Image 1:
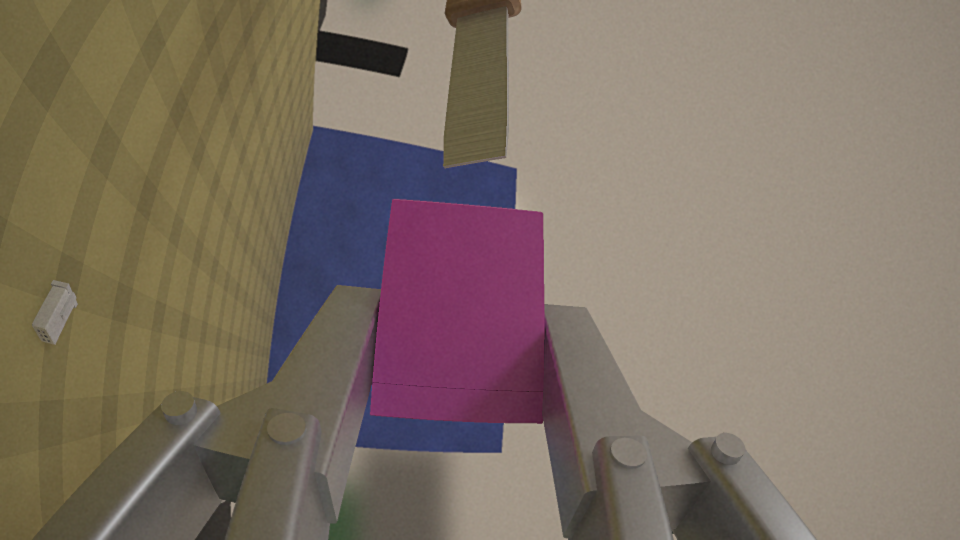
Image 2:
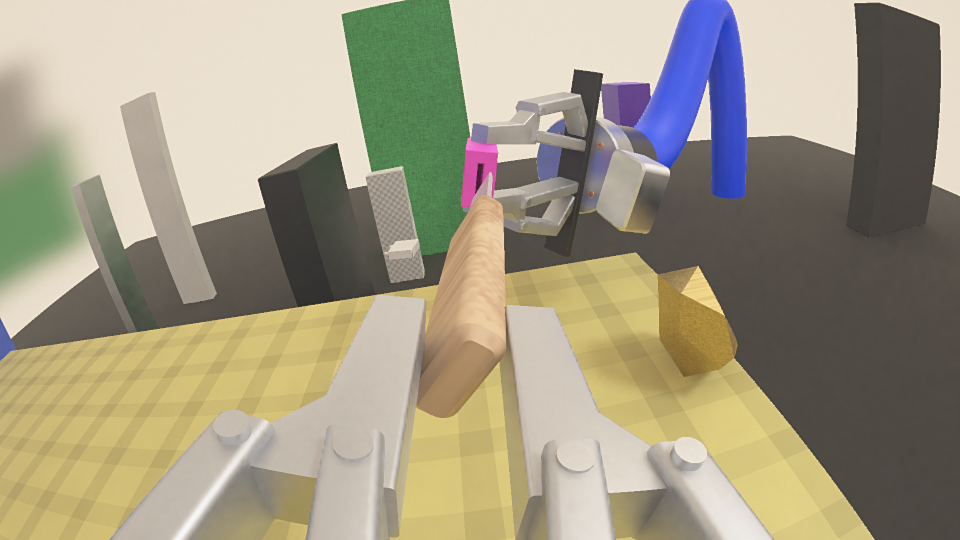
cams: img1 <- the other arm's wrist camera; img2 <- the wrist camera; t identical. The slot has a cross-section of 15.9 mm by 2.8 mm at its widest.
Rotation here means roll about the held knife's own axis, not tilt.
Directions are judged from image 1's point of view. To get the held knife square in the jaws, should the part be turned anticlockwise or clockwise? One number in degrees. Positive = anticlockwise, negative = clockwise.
-26
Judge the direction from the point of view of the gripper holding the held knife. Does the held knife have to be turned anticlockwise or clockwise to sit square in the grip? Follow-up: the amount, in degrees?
anticlockwise, 26 degrees
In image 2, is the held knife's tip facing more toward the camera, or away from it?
away
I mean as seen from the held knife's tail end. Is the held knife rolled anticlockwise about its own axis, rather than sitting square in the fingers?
no
